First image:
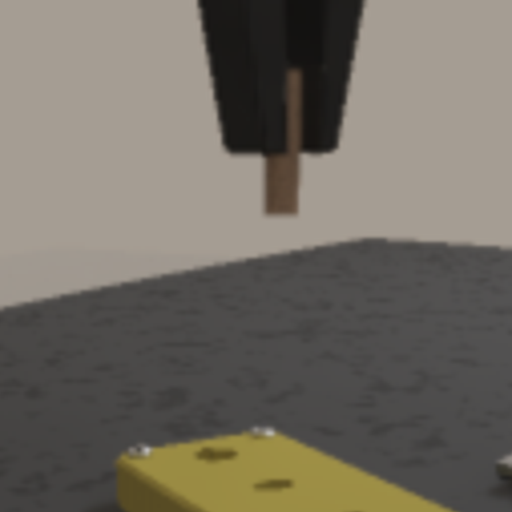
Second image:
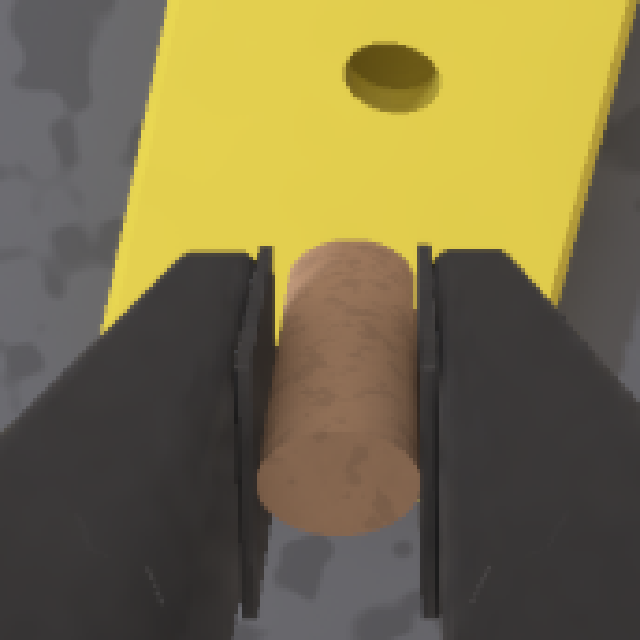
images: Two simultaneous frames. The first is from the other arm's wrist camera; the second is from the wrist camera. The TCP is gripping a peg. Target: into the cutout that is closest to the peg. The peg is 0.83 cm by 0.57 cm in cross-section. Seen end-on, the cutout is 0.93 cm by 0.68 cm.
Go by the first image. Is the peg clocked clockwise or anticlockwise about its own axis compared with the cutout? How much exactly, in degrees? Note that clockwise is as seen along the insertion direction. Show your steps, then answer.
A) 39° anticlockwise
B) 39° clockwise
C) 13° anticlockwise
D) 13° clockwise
Across its leading end, its midline runs from (265, 216) to (296, 213)
Matched to the cutout, that would run from (263, 216) to (299, 214)
So it's rolled about 13° anticlockwise
Answer: C
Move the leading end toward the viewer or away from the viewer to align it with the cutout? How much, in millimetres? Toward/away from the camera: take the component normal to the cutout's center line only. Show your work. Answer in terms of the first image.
The first image: leading end at (281, 215), cutout at (273, 485)
The second image: leading end at (351, 280), cutout at (392, 78)
Let g be the gap along the axis, d the offset away from the first image's camera, and s the offset to the right in the first image
s ≈ 2.2 mm
In the first image it looks 54.1 mm out along the axis: 0.96 g + 0.29 d = 54.1
In the second image it looks 13.2 mm out along the axis: 0.24 g + 0.74 d - 0.63 s = 13.2
Solving: g = 55.9 mm, d = 1.6 mm
Answer: 1.6 mm toward
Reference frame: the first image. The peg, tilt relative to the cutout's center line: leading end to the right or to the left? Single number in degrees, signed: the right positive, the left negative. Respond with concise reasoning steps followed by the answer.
Leading end at (281, 215)
10 mm back along its center line: (281, 165)
If it were straight, that would be at (281, 165)
The difference has a component of 0.0 px to the left
At about 5.01 px/mm, that's 0.0 / 5.01 = 0.0 mm
Its tail end leans asin(0.0 / 10) = 0° that way
Answer: 0
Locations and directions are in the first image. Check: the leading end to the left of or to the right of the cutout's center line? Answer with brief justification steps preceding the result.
Leading end at (281, 215), cutout at (273, 485)
Gap along the axis ≈ 56.1 mm
Pushed straight in, it lands at (284, 482)
Its miss has a component of 10.7 px to the right
Scale that way ≈ 4.75 px/mm
Offset = 10.7 / 4.75 = 2.3 mm
Answer: Right
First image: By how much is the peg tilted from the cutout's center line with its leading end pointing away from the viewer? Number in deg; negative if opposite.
0
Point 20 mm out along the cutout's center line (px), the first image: (271, 391)
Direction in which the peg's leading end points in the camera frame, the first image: [-0.02, 0.95, 0.31]
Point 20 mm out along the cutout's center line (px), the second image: (392, 136)
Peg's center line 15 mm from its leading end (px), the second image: (345, 371)
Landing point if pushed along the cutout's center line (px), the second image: (364, 73)
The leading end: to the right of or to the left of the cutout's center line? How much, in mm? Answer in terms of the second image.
2.6 mm left
